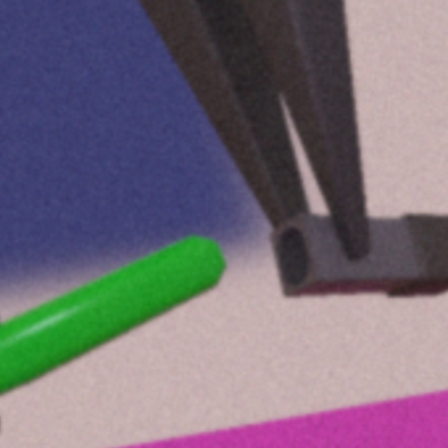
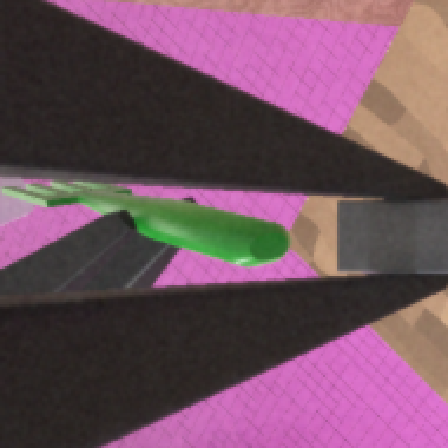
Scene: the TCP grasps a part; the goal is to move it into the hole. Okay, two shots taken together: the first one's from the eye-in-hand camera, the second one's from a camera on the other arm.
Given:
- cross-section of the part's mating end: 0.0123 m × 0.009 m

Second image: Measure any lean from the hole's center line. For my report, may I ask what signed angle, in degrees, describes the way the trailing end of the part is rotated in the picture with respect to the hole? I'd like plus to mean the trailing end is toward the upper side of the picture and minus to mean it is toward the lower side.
+8°
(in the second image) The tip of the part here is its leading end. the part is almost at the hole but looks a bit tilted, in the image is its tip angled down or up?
its tip is angled down.
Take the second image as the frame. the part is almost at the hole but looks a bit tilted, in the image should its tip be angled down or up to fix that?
its tip should be angled up.
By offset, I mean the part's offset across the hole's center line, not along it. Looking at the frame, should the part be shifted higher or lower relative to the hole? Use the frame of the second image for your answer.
Higher
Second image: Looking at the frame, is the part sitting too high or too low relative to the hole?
Too low
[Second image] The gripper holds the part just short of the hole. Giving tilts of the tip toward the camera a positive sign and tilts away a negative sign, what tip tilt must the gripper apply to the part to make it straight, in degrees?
-21°
